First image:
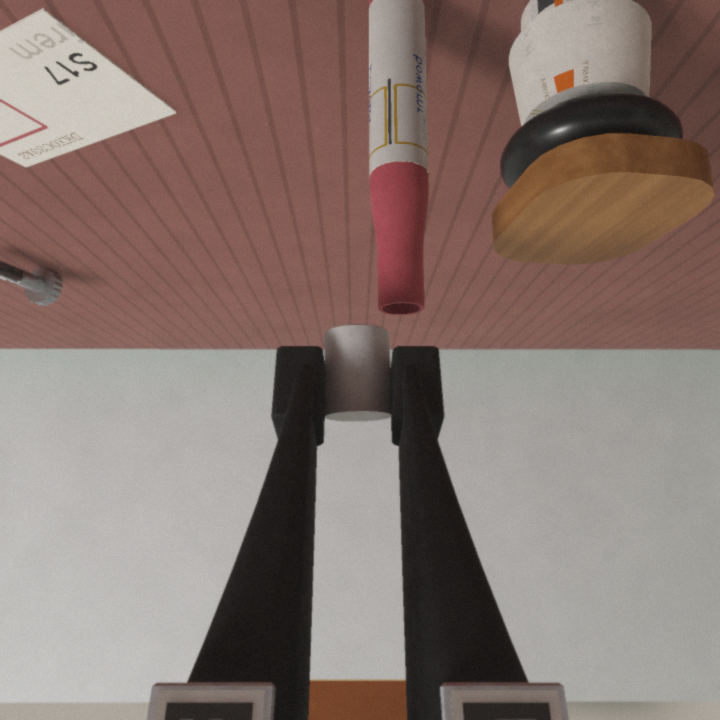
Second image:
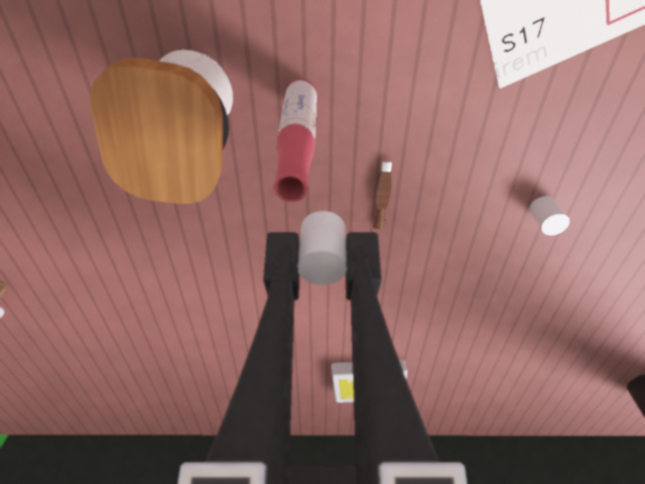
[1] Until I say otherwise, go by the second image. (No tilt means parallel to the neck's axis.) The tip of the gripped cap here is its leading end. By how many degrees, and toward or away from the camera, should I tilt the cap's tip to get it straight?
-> 3 degrees, away from the camera.
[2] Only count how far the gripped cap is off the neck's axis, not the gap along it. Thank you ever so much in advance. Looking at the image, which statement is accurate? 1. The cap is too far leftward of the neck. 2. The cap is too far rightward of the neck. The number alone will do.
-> 2
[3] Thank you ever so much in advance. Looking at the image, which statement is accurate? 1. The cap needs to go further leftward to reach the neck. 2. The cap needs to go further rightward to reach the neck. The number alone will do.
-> 1
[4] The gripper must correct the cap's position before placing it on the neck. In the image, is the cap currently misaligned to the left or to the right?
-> To the right
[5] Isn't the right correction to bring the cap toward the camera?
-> Yes
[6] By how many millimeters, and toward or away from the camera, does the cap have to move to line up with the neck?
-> 9 mm toward the camera.
